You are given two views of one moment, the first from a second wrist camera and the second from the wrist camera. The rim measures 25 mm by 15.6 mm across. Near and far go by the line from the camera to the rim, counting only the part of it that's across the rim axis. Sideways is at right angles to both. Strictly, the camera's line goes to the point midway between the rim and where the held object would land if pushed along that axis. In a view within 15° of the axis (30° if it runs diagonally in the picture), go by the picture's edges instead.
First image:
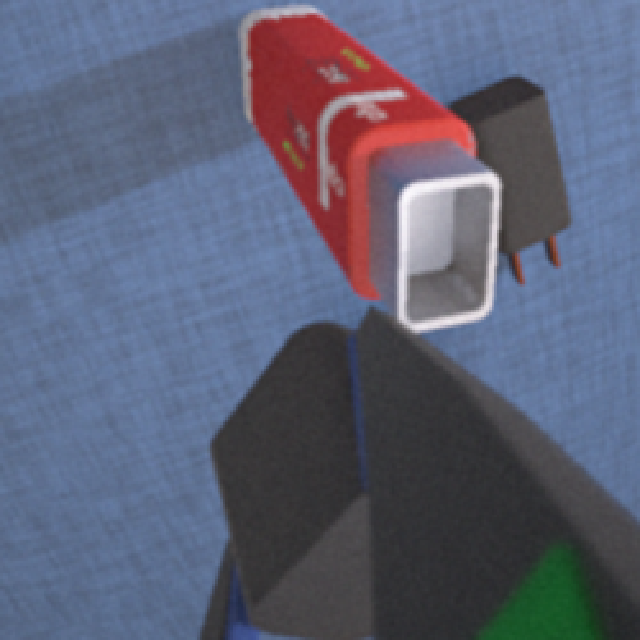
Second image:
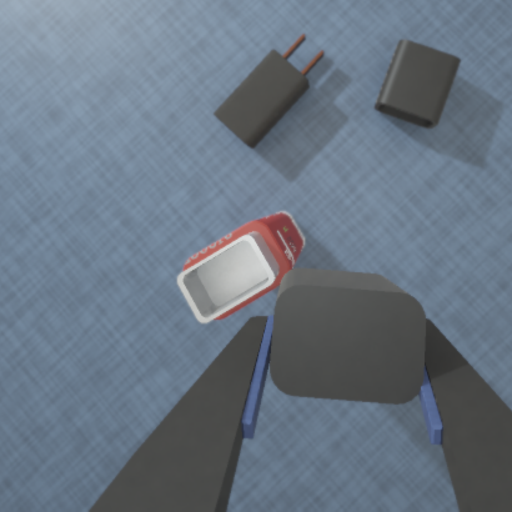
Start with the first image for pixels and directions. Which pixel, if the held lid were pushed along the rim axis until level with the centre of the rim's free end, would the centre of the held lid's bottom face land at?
(305, 402)
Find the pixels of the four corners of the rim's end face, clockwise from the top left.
(401, 185), (500, 171), (490, 316), (398, 335)
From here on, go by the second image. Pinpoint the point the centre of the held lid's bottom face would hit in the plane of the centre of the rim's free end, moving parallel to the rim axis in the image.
(335, 310)
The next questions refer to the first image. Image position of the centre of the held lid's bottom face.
(307, 408)
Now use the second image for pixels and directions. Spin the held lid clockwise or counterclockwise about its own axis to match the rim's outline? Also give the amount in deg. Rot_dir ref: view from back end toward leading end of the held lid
35° counterclockwise
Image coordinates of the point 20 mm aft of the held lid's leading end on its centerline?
(342, 328)
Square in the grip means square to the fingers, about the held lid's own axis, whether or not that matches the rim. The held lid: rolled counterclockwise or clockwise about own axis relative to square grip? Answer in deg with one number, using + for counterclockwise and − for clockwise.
-5
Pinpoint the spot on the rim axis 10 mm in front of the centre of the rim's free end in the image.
(217, 285)
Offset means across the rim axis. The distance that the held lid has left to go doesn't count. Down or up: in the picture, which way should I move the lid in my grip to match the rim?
up
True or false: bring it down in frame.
False
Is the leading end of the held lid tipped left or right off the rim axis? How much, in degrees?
4° left
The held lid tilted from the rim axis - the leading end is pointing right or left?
Left
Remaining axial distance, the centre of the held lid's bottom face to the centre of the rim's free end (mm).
1.4 mm
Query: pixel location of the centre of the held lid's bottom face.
(335, 311)
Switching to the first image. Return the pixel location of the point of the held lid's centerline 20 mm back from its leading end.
(343, 501)
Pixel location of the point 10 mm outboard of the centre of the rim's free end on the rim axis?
(476, 287)
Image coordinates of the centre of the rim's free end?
(449, 255)
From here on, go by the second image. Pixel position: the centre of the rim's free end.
(225, 278)
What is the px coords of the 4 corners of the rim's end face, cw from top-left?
(174, 277), (249, 232), (277, 280), (201, 326)
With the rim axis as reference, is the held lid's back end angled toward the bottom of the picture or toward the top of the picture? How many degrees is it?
2° up
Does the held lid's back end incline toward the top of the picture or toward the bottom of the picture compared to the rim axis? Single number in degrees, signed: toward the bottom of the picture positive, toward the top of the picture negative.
-2
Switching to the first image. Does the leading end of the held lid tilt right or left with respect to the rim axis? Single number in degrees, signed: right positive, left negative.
2
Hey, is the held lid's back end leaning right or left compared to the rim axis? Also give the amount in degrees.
2° left
